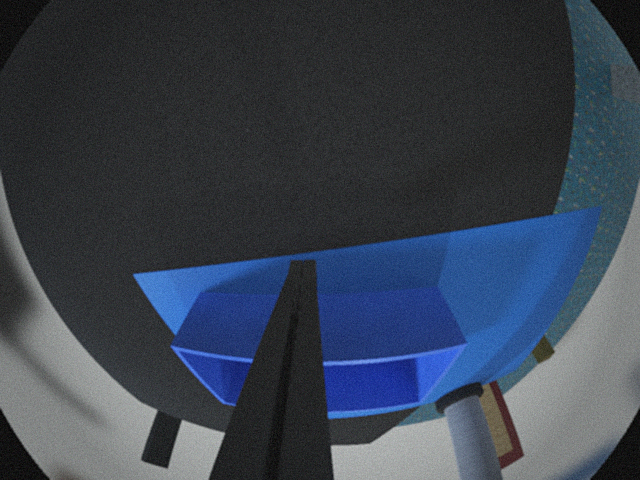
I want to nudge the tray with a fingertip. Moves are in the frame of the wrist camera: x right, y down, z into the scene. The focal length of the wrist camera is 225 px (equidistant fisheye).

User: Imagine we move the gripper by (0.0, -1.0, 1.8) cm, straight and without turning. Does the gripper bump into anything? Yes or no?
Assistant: No

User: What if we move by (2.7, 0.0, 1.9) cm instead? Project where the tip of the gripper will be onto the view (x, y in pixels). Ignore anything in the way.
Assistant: (357, 267)

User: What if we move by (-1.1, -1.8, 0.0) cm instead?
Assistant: (279, 233)

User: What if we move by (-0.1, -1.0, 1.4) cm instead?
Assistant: (305, 250)
